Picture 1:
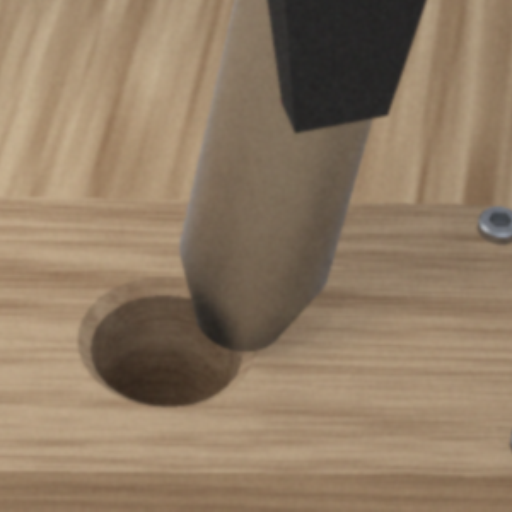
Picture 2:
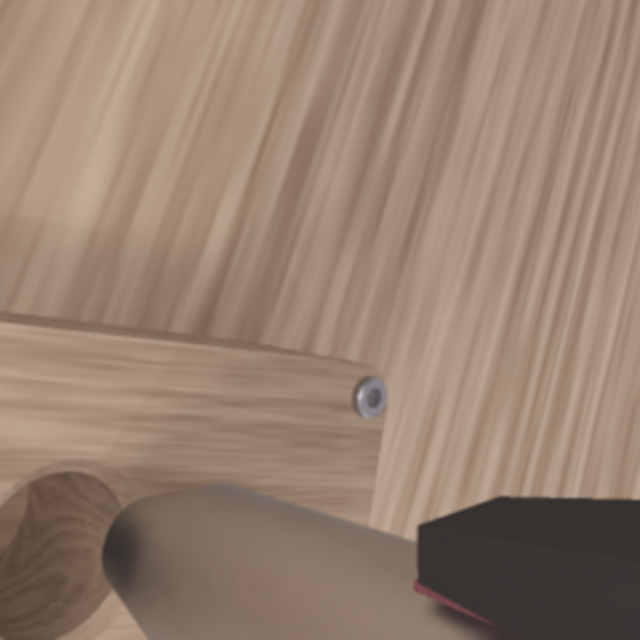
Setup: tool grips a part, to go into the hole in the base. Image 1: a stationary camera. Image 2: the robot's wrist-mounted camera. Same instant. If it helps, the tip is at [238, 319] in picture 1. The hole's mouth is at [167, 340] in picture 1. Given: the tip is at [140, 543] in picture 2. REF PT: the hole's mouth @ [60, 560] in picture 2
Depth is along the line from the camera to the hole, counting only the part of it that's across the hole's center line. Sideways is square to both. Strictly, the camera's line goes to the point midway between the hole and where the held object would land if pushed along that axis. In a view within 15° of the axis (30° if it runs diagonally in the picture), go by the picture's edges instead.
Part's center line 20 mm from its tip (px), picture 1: [263, 223]
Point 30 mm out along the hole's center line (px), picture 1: [175, 192]
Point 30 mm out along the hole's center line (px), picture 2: [190, 627]
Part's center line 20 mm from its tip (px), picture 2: [240, 582]
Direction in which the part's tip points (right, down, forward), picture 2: [-0.80, -0.02, 0.60]
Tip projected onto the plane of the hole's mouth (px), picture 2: [131, 539]
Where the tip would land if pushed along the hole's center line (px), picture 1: [238, 330]
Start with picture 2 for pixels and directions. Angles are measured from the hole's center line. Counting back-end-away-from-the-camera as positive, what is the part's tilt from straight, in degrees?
6 degrees
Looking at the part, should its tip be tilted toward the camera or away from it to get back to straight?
away
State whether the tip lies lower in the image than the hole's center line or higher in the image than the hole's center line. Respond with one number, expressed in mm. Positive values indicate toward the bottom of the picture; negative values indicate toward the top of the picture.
-6.1
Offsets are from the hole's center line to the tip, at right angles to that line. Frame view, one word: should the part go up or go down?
down
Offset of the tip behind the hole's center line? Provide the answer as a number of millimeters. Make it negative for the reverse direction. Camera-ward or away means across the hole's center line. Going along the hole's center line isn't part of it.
8.8
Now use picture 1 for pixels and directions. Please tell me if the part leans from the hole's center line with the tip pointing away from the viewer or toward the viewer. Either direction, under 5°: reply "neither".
neither
